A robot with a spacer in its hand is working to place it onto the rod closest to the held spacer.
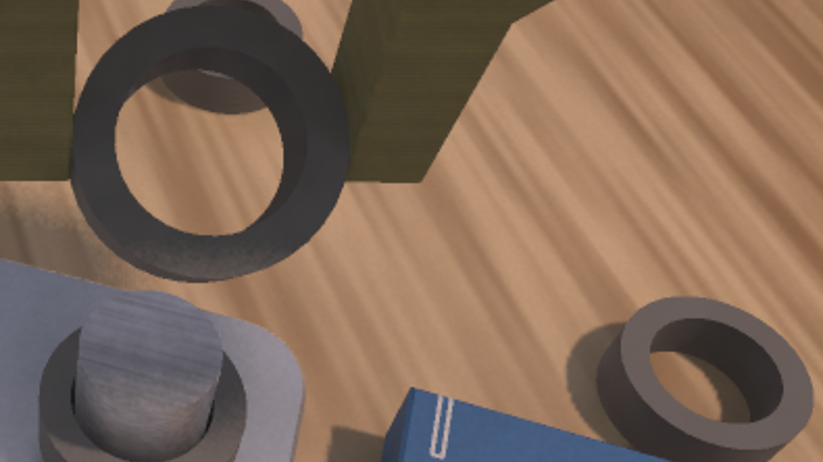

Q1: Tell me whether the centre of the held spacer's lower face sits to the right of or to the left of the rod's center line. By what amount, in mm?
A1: Right, 1 mm
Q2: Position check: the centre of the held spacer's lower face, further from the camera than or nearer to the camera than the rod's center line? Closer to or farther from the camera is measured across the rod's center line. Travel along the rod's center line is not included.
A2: Further
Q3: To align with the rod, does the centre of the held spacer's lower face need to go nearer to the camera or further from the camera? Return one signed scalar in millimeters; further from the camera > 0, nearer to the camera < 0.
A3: -6
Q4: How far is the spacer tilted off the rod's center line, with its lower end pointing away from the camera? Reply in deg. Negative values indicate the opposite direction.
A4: 32
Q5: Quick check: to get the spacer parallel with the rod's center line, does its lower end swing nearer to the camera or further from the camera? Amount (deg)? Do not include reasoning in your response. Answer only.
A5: Nearer, 32 degrees
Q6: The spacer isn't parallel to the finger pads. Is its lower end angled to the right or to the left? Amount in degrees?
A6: Left, 1 degree
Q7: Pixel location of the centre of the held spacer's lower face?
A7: (194, 156)
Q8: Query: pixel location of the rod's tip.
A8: (150, 348)
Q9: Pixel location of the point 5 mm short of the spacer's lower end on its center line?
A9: (203, 148)
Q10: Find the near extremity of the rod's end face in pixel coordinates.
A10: (139, 410)
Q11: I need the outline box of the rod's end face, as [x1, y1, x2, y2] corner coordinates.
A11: [79, 290, 222, 411]
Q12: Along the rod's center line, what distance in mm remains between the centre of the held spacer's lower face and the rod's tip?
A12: 27 mm
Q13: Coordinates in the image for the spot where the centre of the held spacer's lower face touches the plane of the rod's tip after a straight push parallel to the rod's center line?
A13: (168, 306)
